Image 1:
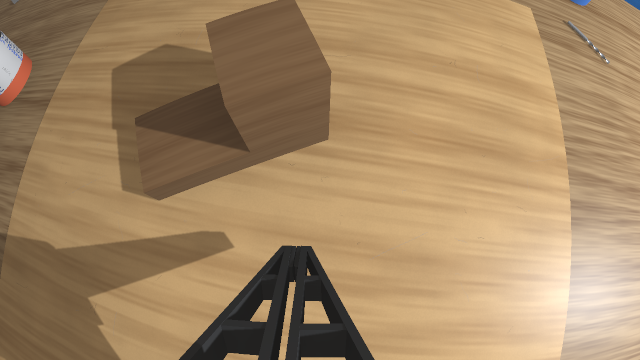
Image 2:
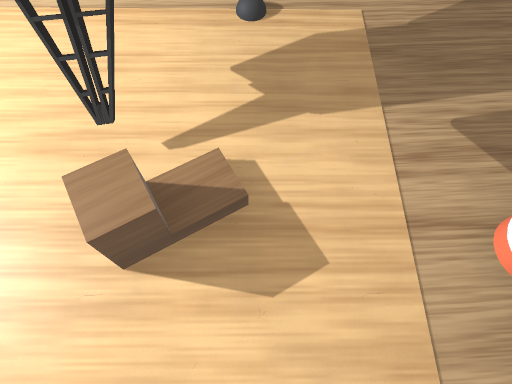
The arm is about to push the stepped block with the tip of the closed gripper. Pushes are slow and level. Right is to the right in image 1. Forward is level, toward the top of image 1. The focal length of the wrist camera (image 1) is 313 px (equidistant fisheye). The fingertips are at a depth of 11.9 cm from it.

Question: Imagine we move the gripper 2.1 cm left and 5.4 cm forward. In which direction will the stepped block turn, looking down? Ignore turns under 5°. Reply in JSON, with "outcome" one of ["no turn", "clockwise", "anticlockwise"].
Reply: {"outcome": "no turn"}
